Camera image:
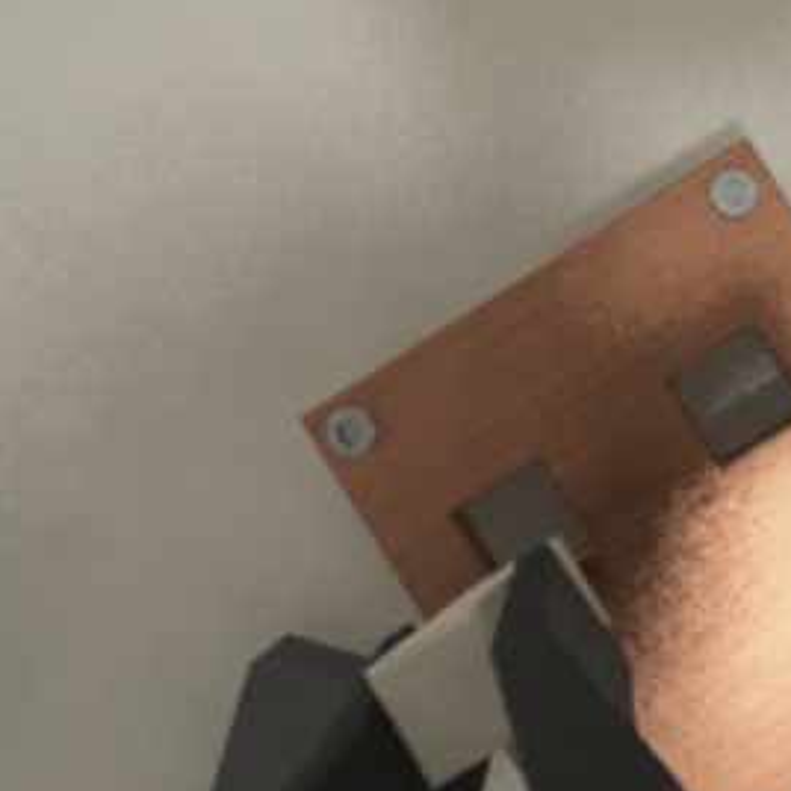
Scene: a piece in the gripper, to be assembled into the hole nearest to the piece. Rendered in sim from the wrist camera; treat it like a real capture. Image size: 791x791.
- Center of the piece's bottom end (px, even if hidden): (543, 601)
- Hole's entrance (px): (521, 530)
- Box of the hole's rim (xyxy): [450, 459, 592, 601]
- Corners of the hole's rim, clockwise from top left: (450, 514), (537, 459), (592, 547), (504, 601)
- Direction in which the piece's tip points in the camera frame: [0.10, 0.03, 0.99]
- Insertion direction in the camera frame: [0.01, 0.00, 1.00]
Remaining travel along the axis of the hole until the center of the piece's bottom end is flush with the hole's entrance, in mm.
Hard to tell when looking along the axis: about 0 to 14 mm. A side view would settle it.
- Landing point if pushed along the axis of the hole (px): (550, 588)
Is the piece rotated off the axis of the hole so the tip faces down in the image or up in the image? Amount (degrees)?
Down, 1.8 degrees
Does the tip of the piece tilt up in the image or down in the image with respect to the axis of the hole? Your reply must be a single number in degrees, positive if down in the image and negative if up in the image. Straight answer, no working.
+1.8
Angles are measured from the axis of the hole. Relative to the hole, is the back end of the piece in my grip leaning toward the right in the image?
No
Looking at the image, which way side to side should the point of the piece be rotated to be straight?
Left
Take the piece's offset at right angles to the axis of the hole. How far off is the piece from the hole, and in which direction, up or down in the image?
8 mm down
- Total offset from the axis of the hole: 9 mm
